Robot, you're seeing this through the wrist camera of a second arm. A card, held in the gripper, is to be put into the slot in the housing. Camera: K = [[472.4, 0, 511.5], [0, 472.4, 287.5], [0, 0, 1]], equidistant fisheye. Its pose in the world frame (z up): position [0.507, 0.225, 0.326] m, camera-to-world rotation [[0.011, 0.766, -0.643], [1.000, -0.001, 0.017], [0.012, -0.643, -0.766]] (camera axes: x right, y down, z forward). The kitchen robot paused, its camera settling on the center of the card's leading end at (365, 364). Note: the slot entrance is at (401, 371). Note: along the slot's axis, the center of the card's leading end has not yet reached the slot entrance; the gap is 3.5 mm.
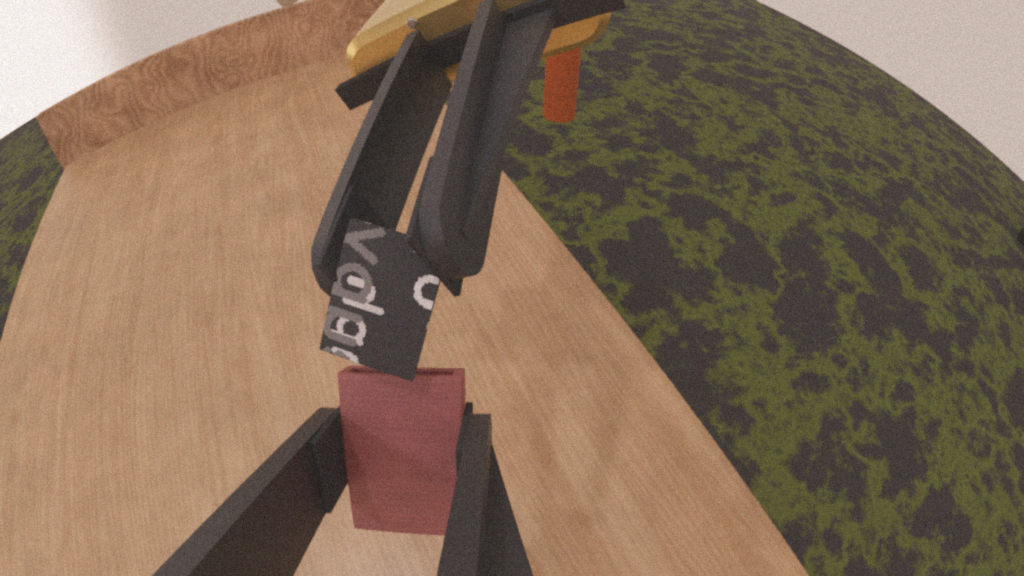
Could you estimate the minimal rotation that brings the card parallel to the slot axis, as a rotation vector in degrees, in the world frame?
[11, -2, 12]
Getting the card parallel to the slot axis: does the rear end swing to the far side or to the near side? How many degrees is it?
Far side, 7°
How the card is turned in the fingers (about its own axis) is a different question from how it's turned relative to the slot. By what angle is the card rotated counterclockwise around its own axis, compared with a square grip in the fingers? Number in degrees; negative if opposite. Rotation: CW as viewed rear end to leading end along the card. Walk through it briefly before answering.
Across its leading end, its midline runs from (320, 348) to (413, 380)
Square in the fingers, that would run from (330, 346) to (405, 385)
So it's rolled about 21° counterclockwise
Answer: 21
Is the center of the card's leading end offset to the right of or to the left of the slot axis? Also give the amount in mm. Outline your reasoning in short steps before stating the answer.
Leading end at (365, 364), slot at (401, 371)
Gap along the axis ≈ 3.5 mm
Pushed straight in, it lands at (366, 379)
Its miss has a component of 35.4 px left
Scale that way ≈ 4.05 px/mm
Offset = 35.4 / 4.05 = 8.7 mm
Answer: Left, 8.7 mm
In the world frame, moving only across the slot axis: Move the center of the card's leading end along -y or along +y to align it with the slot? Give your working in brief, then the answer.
Move right ≈ 8.7 mm, along [-0.18, 0.97, -0.19]
Move to the far side ≈ 7.2 mm, along [-0.66, -0.26, -0.70]
y: 8.7 × 0.97 + 7.2 × -0.26 = 6.6 mm
Answer: +y
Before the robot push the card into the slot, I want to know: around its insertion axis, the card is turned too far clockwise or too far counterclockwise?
Too far clockwise
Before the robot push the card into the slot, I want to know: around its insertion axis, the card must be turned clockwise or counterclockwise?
Counterclockwise
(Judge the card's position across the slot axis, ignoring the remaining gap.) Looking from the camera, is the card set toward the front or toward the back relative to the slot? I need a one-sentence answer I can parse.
It is set toward the front.
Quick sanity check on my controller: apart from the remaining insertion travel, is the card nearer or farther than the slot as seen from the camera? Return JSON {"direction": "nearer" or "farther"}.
{"direction": "nearer"}
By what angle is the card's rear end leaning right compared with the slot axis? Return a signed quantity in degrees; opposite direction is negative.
15
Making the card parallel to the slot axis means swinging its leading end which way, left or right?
Right
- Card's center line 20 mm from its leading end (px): (385, 283)
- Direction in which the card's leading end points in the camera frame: [-0.28, 0.95, 0.09]
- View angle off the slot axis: 77°
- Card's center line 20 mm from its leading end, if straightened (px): (362, 279)
